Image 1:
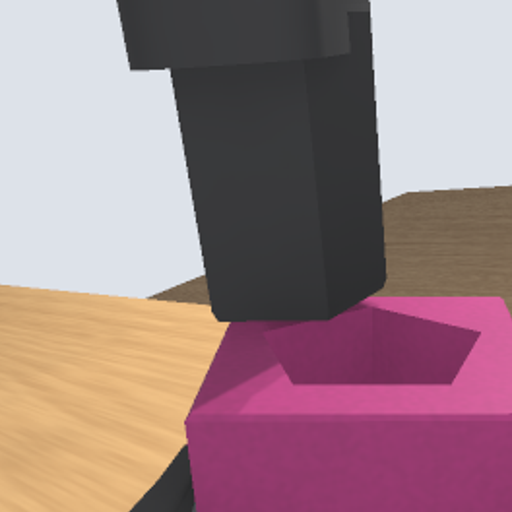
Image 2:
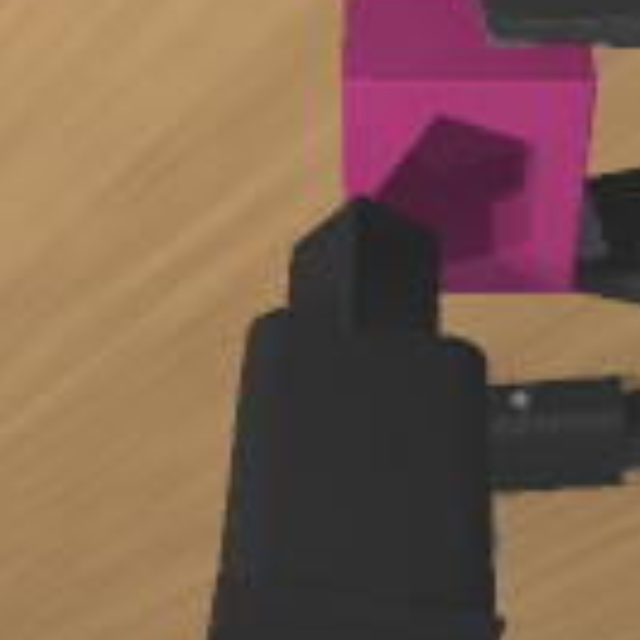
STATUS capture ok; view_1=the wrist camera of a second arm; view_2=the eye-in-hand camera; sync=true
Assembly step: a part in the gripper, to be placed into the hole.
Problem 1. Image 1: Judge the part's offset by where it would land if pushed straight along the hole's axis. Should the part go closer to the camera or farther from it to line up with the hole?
Closer
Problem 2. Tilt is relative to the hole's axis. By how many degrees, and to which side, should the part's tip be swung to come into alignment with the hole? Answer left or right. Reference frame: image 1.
4 degrees, left
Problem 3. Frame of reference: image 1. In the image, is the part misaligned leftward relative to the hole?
Yes
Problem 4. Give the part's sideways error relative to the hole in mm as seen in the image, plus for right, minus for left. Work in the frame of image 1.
-7 mm
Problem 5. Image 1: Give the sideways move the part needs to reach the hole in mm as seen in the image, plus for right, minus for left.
+7 mm
